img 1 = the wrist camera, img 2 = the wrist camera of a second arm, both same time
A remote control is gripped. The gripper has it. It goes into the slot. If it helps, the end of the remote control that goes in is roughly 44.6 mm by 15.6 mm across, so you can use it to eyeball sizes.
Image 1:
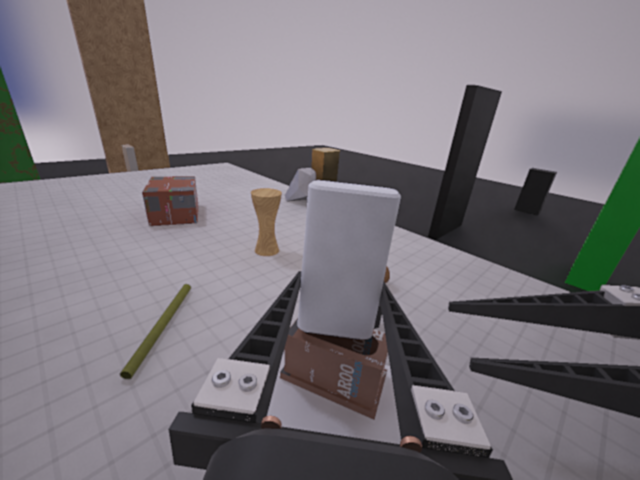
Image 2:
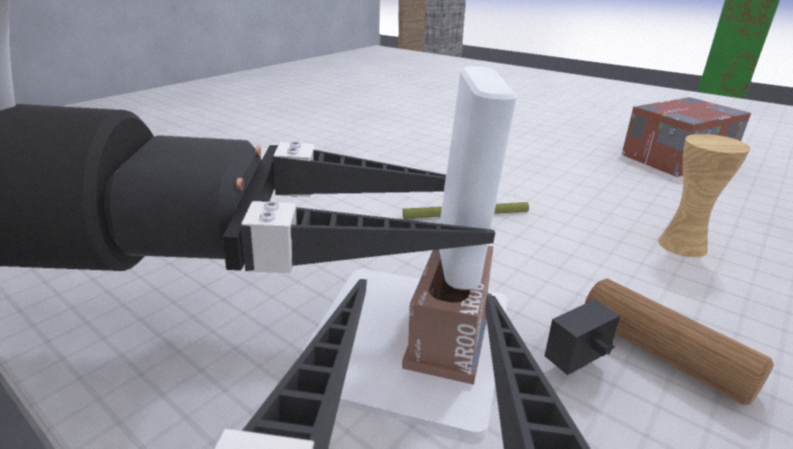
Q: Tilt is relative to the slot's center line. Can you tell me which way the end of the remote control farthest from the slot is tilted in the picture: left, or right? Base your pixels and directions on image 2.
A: Right
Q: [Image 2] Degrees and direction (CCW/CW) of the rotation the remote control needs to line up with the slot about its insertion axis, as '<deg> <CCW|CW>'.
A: 18 CW
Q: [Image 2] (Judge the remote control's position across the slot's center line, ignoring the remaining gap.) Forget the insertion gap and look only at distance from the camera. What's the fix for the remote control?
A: Move it toward the camera.
